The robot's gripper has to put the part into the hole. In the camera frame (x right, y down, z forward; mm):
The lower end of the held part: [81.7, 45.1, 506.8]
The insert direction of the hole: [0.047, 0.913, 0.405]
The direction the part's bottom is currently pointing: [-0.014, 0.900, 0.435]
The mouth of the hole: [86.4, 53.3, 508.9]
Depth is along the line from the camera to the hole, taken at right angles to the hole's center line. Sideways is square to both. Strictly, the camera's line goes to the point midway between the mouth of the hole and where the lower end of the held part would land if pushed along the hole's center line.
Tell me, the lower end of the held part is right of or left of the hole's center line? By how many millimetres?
Left, 4.5 mm
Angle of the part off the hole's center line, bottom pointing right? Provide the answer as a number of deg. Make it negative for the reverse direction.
-4
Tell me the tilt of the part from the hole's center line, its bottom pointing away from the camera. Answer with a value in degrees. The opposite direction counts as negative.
+1
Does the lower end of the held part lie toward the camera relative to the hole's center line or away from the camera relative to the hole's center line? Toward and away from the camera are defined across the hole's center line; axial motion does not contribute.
Away
